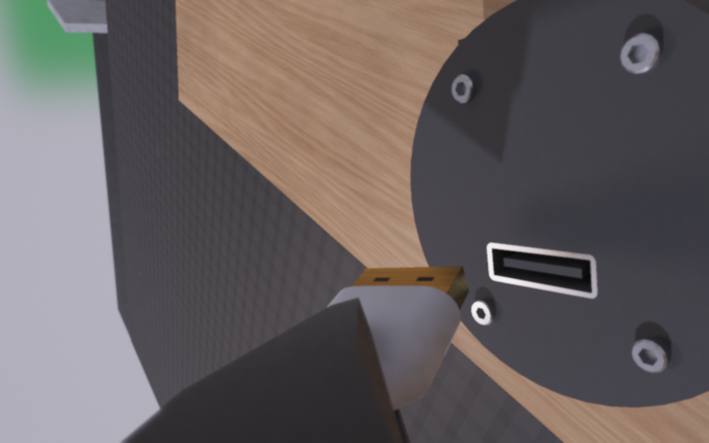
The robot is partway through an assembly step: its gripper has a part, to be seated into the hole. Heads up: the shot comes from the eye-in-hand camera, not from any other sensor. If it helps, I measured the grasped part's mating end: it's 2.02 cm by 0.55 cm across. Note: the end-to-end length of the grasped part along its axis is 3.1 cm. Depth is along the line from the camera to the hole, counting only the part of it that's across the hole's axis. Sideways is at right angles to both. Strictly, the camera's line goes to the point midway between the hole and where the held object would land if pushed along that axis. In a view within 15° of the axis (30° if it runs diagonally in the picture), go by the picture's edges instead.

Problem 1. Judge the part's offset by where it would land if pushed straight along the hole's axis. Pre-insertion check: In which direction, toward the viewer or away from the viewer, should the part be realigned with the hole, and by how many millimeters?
Toward the viewer, 14.2 mm
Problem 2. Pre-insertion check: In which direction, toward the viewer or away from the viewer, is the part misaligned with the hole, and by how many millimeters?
Away from the viewer, 14.2 mm
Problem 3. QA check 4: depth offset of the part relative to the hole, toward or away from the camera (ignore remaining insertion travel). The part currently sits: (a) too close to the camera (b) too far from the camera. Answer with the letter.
b
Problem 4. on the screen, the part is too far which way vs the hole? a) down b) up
b
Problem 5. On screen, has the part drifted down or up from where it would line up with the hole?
Up
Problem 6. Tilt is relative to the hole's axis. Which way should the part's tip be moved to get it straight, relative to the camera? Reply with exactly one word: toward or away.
toward
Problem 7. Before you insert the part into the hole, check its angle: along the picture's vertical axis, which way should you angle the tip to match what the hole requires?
Down
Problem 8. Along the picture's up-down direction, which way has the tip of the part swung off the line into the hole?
Upward
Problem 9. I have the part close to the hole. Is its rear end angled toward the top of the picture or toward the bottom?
Bottom
